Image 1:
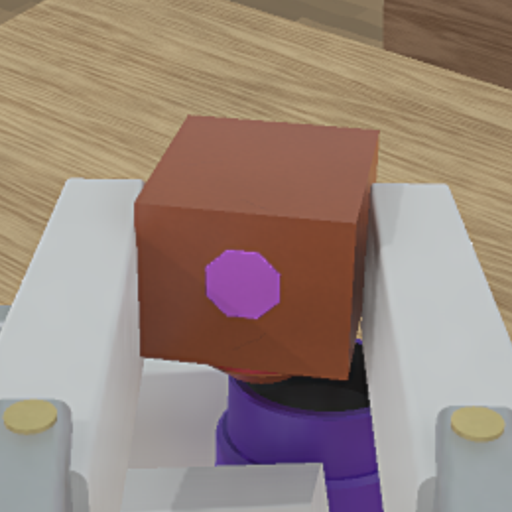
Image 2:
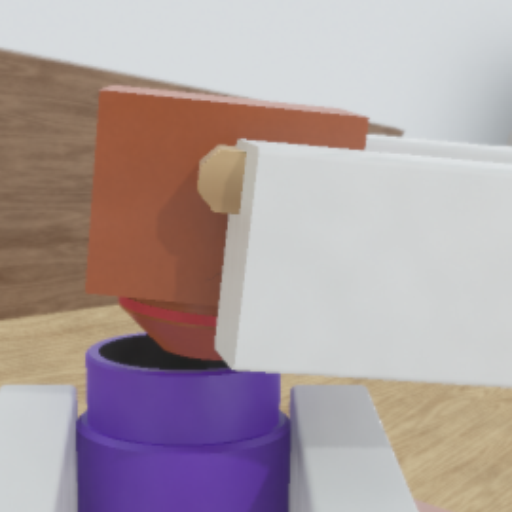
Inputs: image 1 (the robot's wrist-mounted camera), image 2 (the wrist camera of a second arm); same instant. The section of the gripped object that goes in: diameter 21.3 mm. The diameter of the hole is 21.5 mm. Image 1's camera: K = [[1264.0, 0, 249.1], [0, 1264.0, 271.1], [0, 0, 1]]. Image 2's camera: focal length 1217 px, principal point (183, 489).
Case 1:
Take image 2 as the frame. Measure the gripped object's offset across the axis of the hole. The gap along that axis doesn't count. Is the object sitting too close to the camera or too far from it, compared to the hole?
Too close
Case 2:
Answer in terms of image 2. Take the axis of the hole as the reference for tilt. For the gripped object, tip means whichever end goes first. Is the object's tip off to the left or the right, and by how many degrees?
The left, 6°
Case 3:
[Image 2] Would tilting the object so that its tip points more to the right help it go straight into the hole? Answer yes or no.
yes
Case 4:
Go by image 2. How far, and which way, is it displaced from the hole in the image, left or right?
2.5 mm right
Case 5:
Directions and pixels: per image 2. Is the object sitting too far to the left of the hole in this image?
No
